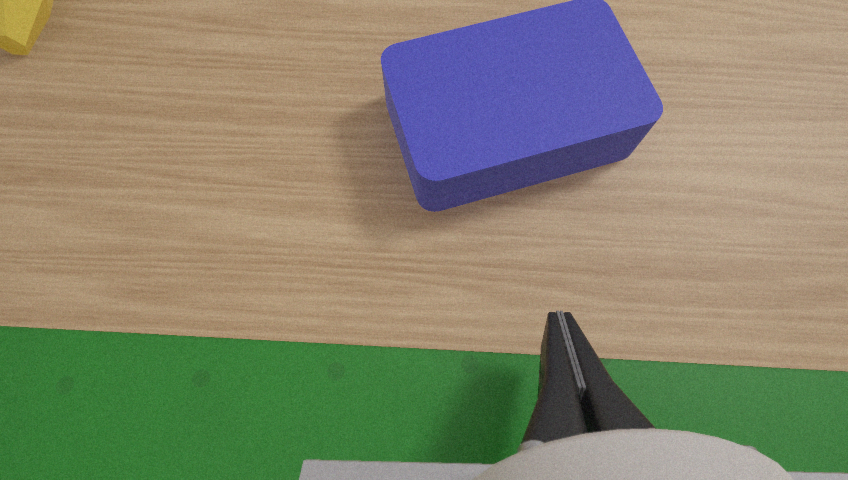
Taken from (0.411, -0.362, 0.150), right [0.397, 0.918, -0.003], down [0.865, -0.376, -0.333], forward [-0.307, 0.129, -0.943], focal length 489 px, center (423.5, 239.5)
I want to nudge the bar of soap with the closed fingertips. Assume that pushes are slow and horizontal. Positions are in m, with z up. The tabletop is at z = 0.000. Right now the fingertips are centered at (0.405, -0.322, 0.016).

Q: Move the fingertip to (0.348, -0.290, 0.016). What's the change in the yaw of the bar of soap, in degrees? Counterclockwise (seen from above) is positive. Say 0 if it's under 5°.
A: 14
